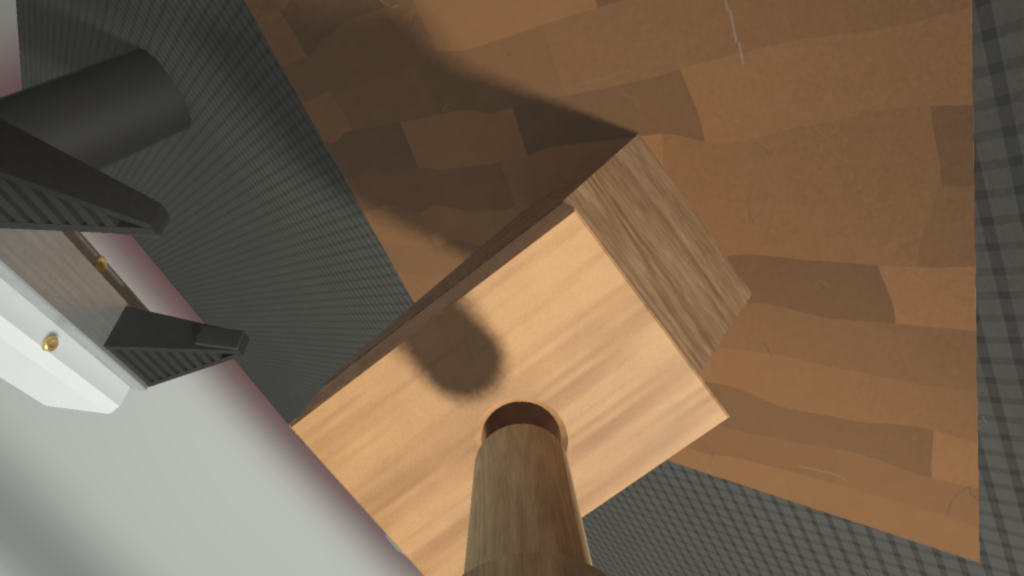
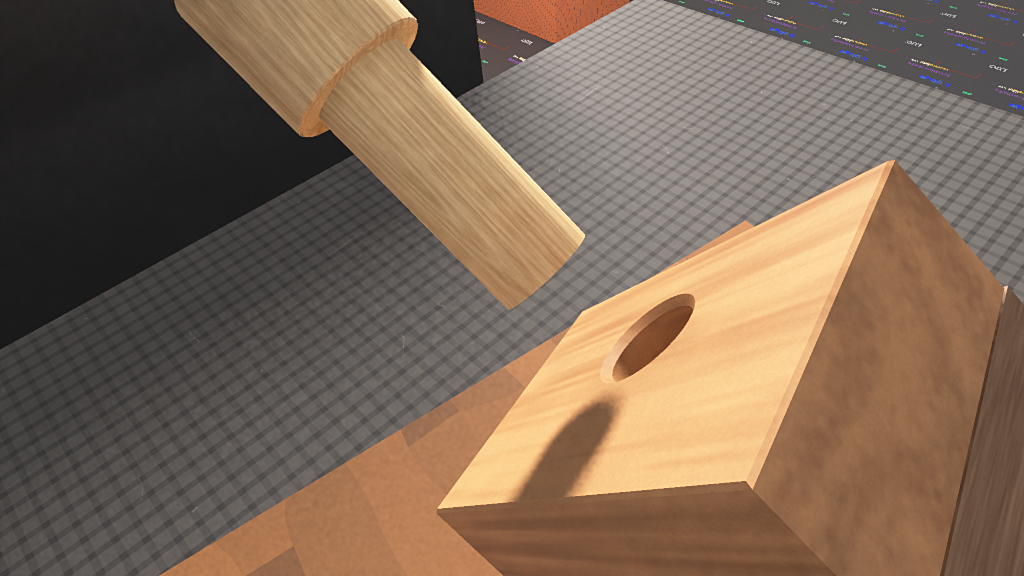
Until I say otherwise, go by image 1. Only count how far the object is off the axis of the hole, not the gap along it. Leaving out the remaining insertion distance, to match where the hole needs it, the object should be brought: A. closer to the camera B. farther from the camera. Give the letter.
B
